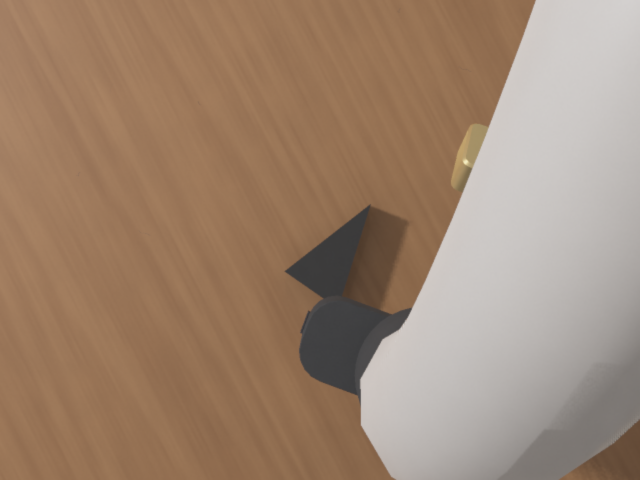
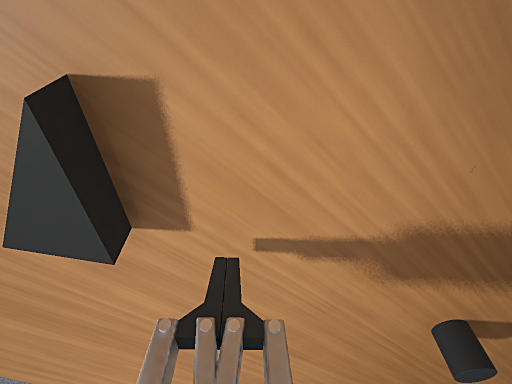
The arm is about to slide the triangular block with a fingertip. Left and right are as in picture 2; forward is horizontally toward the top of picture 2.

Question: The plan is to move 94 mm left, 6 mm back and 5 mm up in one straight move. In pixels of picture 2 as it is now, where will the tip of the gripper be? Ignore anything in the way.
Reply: [31, 281]

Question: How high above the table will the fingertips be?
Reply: 18 mm

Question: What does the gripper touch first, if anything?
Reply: Nothing
